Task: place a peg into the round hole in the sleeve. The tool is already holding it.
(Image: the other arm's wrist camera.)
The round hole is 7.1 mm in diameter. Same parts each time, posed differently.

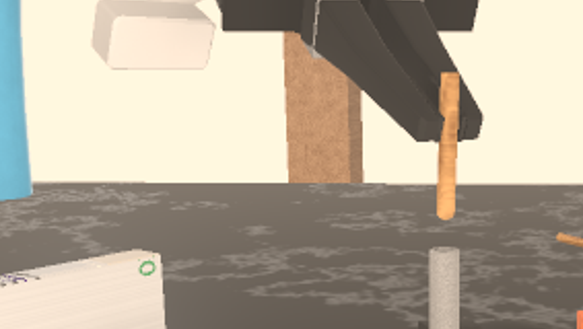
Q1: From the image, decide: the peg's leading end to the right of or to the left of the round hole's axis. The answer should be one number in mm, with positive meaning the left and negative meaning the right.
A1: -0.5
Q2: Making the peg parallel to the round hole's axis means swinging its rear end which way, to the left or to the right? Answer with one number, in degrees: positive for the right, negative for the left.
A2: -2
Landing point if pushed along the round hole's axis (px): (445, 251)
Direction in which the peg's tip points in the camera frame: [-0.02, 0.98, 0.18]

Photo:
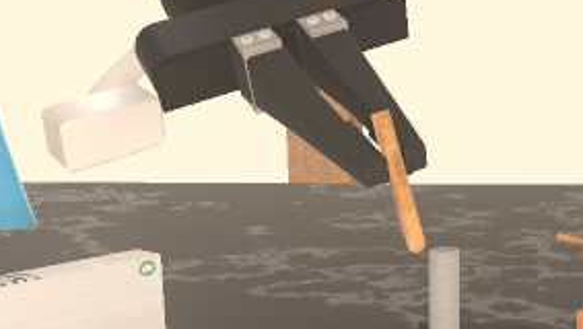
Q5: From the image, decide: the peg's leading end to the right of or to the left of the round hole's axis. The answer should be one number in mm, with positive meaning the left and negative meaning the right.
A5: 9.2
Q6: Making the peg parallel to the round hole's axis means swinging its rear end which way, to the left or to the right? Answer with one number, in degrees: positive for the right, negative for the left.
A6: 14
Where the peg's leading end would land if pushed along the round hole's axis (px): (418, 252)
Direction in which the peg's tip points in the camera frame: [0.27, 0.93, 0.25]

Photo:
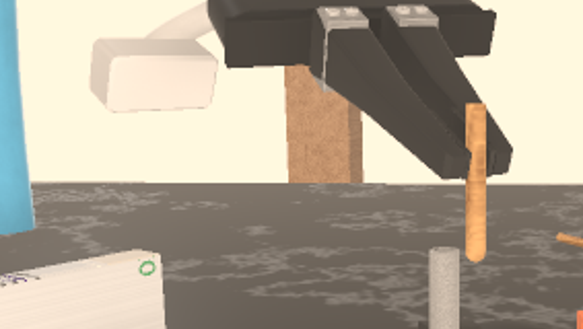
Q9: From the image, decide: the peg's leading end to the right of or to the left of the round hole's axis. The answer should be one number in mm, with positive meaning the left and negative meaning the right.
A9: -10.8
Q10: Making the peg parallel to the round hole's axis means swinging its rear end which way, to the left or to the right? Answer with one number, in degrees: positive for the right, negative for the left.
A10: 0
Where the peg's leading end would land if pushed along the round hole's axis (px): (475, 265)
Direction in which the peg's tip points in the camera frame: [0.02, 0.98, 0.18]

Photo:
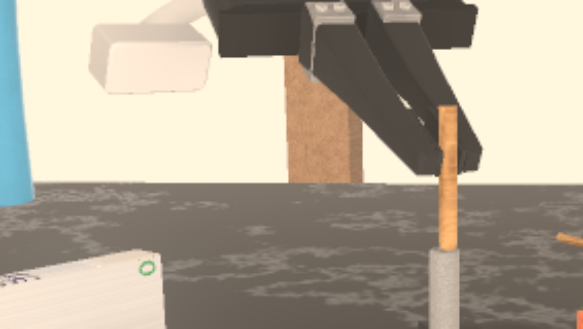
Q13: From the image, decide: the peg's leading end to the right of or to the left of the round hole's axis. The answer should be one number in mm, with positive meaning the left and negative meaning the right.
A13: -1.6
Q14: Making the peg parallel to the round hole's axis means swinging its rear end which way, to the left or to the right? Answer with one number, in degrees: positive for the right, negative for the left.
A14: 0
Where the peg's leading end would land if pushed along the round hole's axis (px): (448, 251)
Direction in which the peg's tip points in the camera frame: [0.03, 0.97, 0.24]

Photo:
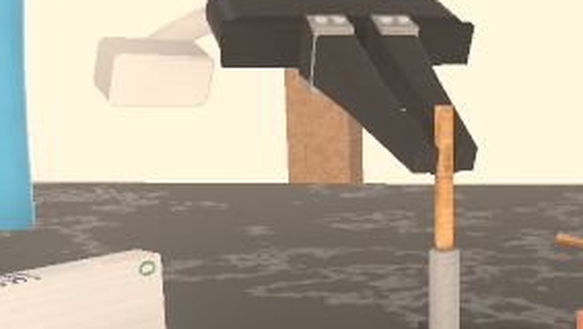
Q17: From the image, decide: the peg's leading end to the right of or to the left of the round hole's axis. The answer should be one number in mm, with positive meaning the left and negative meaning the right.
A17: 0.0
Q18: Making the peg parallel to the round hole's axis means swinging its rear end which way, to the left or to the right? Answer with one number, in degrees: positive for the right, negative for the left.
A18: 0
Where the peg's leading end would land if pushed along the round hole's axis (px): (444, 249)
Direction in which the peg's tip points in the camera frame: [0.02, 0.98, 0.18]

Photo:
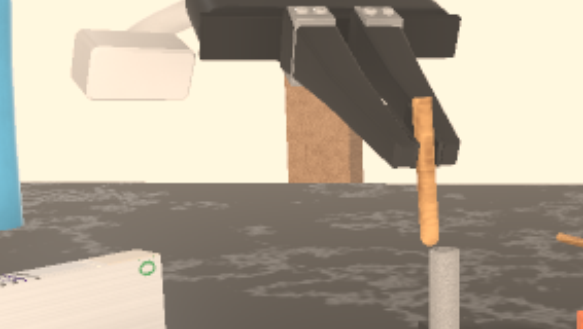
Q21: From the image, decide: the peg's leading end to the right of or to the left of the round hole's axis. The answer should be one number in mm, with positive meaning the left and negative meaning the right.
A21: 4.9
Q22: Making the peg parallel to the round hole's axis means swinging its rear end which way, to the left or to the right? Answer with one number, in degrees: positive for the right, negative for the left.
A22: 3
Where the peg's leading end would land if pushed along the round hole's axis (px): (430, 254)
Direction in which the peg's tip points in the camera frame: [0.08, 0.97, 0.22]

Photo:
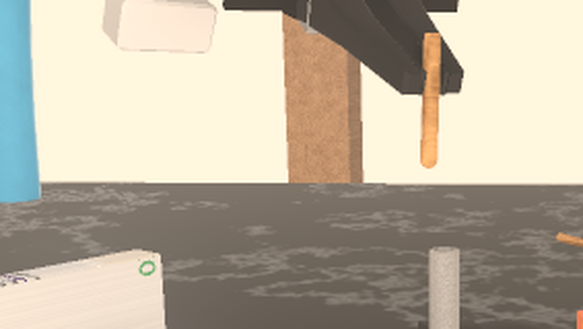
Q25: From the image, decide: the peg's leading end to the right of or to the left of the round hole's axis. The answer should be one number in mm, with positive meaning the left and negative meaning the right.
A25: 5.6
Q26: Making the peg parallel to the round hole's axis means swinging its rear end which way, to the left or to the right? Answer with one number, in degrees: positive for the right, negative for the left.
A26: -2
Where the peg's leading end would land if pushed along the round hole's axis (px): (429, 240)
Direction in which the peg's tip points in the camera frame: [-0.03, 1.00, -0.05]

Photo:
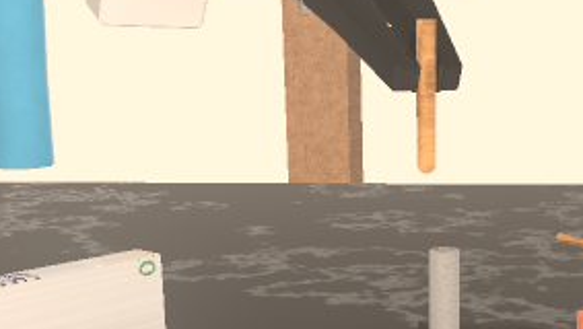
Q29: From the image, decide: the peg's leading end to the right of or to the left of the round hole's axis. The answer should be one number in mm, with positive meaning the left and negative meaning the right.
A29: 6.0
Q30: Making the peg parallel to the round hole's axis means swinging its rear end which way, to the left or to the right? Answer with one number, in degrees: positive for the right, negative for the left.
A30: 0
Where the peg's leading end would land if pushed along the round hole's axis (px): (427, 255)
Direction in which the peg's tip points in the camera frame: [0.02, 0.98, 0.18]
